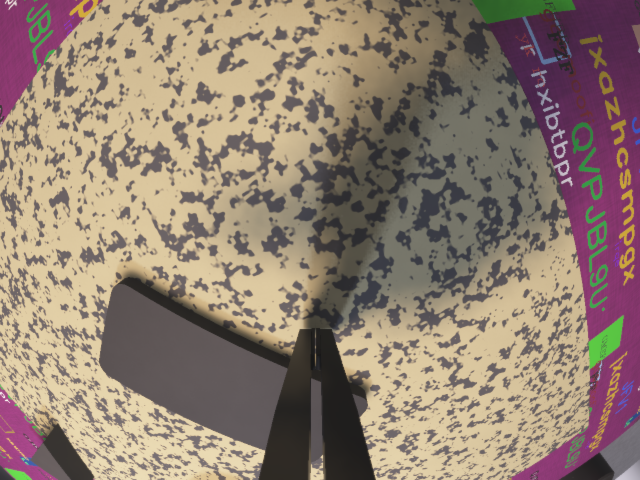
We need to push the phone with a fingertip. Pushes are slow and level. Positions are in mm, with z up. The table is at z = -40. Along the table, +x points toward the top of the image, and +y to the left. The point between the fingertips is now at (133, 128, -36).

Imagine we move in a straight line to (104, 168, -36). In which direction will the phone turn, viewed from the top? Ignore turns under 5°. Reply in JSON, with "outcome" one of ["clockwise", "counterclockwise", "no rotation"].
{"outcome": "no rotation"}
